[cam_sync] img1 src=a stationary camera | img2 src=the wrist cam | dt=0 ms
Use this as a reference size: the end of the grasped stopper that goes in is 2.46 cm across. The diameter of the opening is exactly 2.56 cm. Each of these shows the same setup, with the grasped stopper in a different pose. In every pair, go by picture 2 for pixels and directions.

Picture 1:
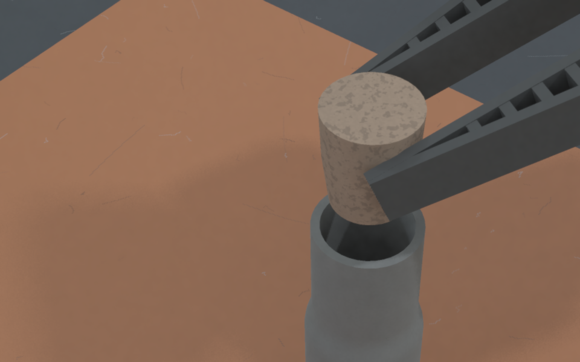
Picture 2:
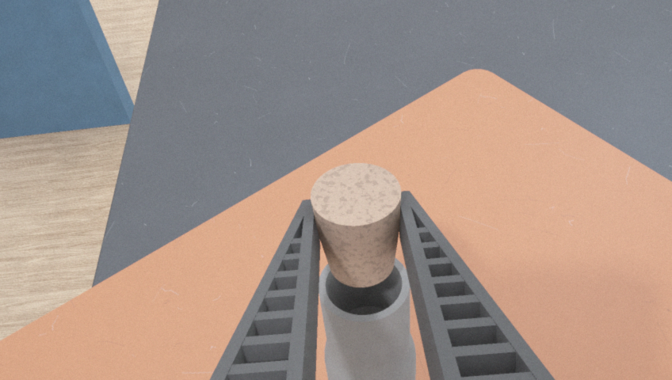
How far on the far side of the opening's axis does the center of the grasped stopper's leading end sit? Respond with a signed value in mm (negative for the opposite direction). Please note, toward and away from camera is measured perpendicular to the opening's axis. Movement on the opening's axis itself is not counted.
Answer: 0.0

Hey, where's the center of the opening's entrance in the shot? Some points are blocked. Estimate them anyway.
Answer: (363, 283)

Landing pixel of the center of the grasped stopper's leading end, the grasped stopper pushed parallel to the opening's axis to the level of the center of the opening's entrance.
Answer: (363, 283)

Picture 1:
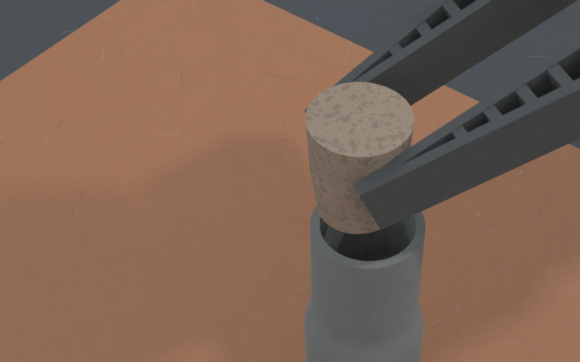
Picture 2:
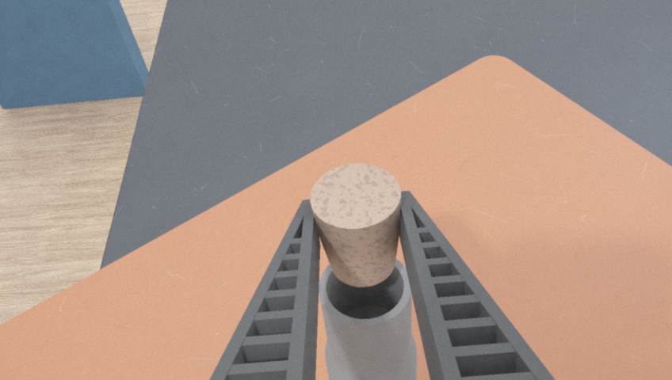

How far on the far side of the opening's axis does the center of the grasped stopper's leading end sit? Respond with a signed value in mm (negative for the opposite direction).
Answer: 3.2

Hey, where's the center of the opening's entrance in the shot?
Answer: (364, 285)

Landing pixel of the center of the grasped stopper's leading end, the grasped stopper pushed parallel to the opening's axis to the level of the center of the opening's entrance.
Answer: (364, 277)

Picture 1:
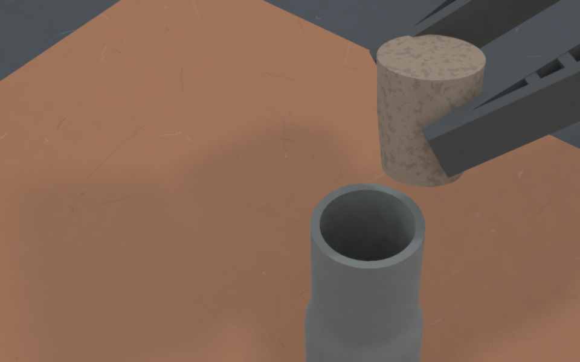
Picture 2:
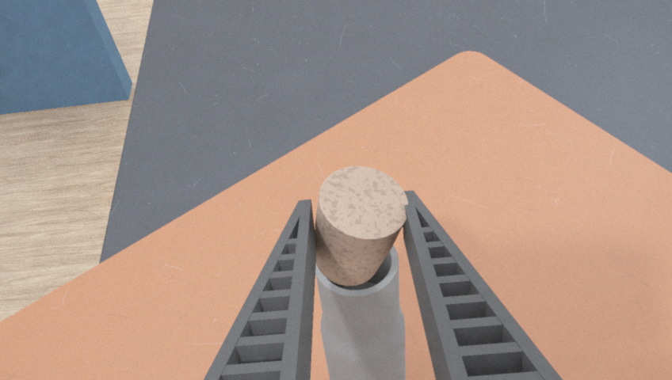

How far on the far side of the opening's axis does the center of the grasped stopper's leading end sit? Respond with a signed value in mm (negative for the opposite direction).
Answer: -13.3

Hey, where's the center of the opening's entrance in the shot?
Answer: (356, 260)

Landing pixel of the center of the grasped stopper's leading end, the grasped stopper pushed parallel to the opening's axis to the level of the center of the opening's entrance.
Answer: (350, 292)

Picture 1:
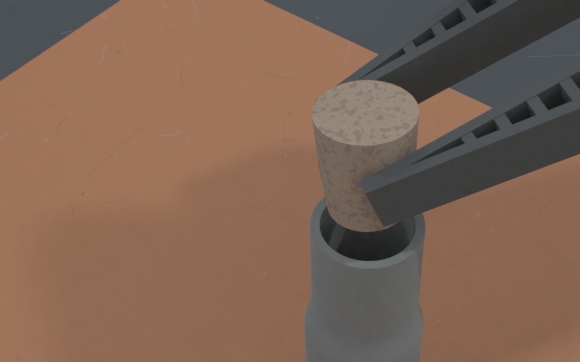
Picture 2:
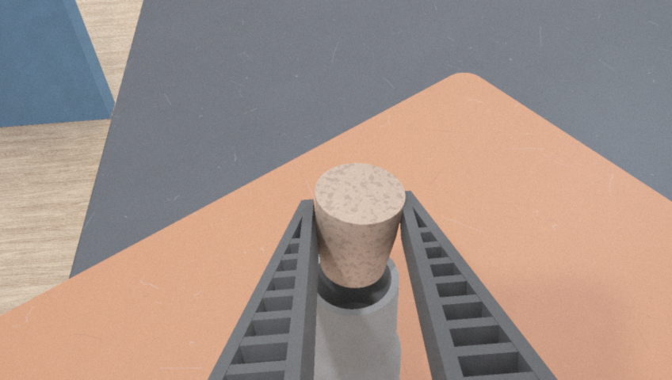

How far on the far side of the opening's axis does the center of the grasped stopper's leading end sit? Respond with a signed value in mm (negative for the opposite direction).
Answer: 0.1

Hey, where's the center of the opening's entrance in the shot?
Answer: (352, 277)

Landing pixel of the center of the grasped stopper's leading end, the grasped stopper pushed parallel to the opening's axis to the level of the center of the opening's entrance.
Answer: (353, 277)

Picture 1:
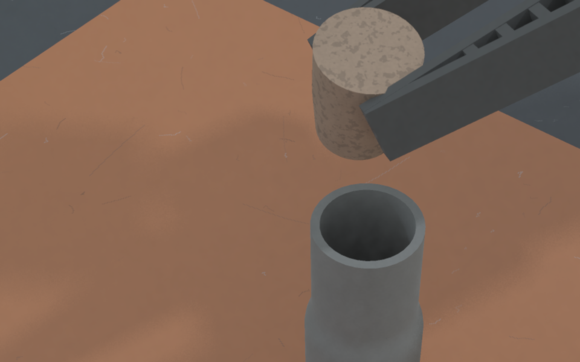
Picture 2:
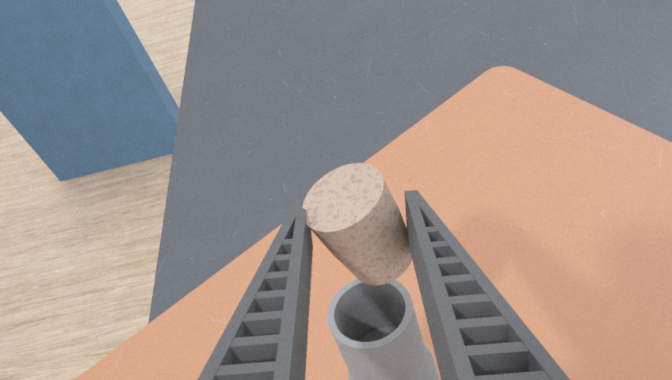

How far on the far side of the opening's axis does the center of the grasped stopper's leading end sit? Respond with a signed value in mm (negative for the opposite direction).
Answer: -2.2

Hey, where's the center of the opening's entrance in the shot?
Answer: (369, 310)

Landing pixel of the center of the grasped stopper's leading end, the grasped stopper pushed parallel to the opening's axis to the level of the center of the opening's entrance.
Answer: (398, 306)

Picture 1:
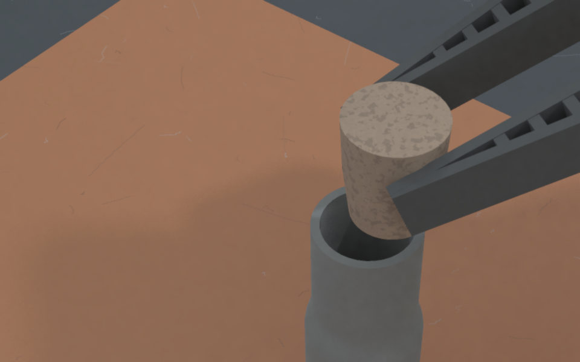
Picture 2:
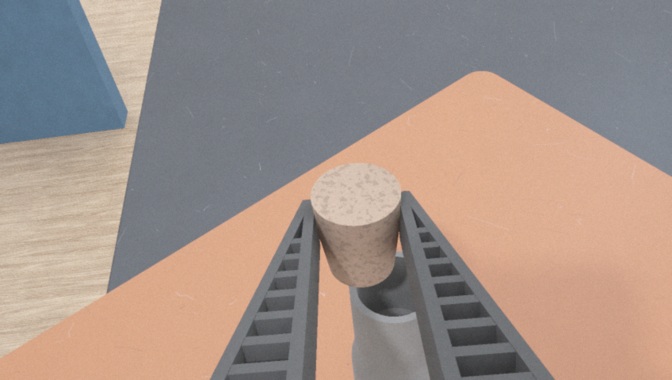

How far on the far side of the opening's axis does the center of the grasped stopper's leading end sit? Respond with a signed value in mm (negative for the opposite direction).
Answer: -2.0

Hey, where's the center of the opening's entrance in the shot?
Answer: (393, 285)

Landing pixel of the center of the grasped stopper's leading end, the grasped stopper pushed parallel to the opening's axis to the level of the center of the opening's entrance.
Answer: (364, 291)
